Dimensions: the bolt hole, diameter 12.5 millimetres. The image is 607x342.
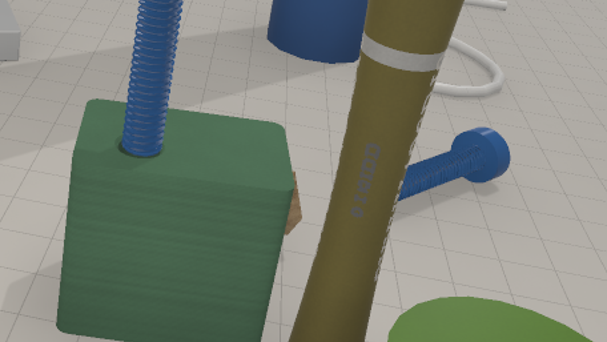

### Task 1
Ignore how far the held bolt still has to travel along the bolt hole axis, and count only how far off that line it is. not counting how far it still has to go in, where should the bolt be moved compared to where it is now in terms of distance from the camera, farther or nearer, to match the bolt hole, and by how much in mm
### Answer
farther, 2 mm
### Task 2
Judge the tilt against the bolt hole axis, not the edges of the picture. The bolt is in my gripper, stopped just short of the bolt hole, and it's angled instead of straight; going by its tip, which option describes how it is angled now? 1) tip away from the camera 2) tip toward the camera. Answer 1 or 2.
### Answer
1
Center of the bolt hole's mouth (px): (139, 145)
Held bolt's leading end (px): (141, 146)
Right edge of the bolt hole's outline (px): (160, 148)
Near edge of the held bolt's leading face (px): (140, 156)
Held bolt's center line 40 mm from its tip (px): (158, 19)
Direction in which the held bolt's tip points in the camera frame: [-0.11, 0.90, 0.43]
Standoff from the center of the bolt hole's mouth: 1 mm
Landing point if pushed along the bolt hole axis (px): (141, 149)
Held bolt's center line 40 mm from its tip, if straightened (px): (158, 17)
